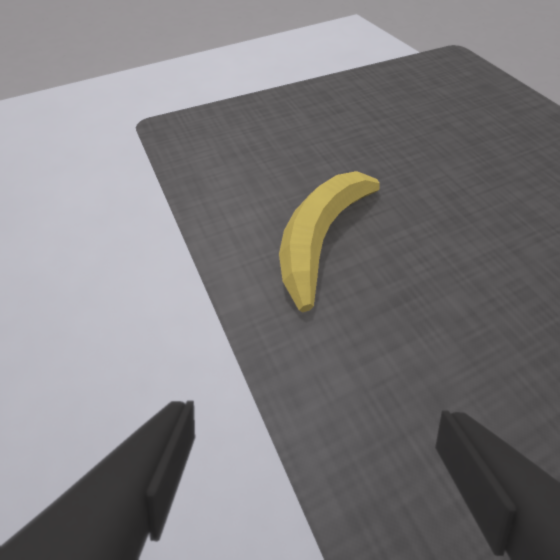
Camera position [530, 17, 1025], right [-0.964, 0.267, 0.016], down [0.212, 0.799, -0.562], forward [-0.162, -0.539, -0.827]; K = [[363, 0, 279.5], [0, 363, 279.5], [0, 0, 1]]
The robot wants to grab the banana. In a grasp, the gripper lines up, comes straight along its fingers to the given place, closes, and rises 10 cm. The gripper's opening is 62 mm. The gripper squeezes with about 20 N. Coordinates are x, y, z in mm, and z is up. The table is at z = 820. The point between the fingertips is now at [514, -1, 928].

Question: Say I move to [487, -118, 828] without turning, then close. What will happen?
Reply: It's held firmly, and lifts cleanly.

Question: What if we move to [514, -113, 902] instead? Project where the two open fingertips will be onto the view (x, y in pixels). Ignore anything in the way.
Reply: [171, 197] and [300, 201]
